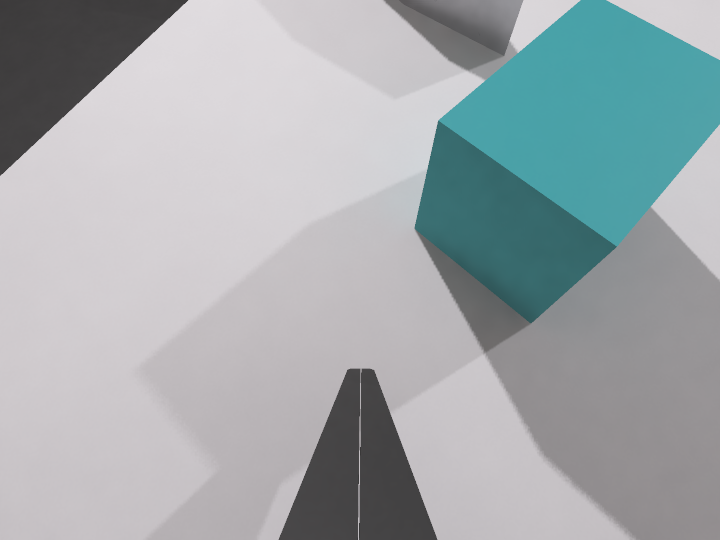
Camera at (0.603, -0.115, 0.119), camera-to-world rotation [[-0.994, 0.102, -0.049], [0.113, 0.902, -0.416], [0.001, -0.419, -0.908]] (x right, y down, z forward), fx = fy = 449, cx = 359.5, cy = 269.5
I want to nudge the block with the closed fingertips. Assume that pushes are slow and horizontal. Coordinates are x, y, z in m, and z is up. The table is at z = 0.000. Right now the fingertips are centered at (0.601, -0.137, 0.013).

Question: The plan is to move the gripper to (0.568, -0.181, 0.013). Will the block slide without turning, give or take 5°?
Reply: No

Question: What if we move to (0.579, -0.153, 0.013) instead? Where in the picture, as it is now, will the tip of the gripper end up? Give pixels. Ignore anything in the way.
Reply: (437, 299)
